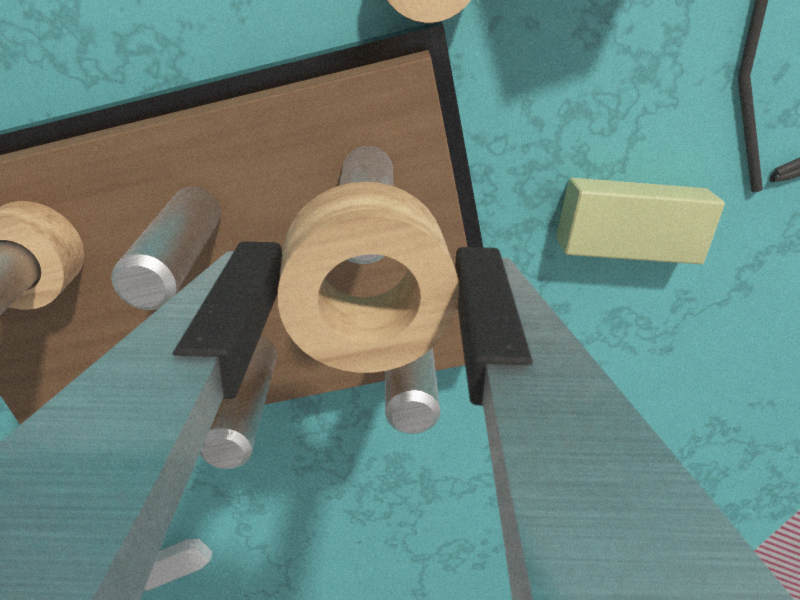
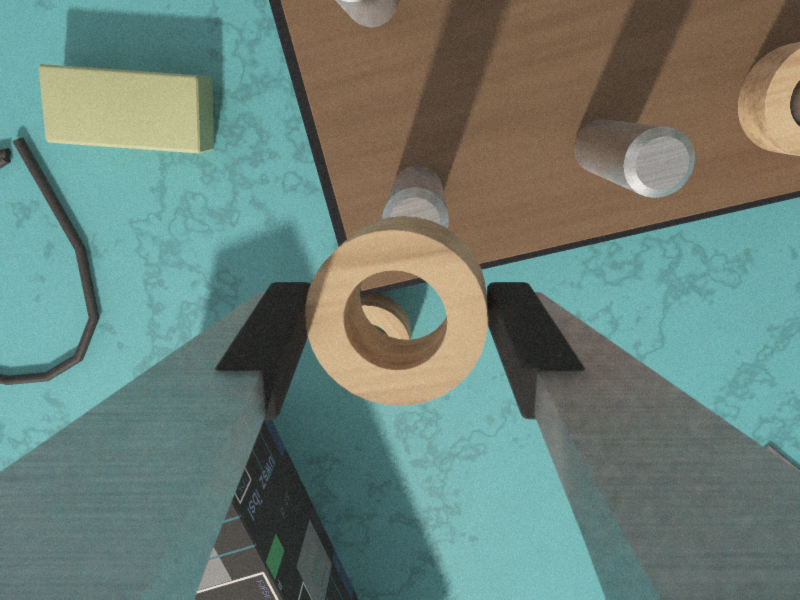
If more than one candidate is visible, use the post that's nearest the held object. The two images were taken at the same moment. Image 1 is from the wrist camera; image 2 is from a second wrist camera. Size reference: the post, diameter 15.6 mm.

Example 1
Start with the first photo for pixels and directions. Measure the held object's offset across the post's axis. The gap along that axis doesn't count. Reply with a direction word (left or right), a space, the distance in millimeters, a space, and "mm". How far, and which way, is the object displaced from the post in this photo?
right 1 mm
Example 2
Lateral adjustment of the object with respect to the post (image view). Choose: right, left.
Left
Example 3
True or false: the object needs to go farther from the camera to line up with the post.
True
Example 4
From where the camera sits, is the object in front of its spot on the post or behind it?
in front
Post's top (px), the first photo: (362, 238)
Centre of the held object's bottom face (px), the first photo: (364, 258)
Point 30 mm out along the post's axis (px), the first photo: (357, 300)
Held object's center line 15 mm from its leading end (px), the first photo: (369, 298)
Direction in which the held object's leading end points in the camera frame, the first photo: [-0.10, -0.51, 0.85]
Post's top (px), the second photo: (415, 222)
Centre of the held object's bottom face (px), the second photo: (405, 296)
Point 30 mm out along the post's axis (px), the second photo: (412, 253)
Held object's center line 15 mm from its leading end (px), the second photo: (395, 320)
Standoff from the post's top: 29 mm
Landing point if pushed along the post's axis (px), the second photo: (408, 259)
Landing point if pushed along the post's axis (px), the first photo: (368, 203)
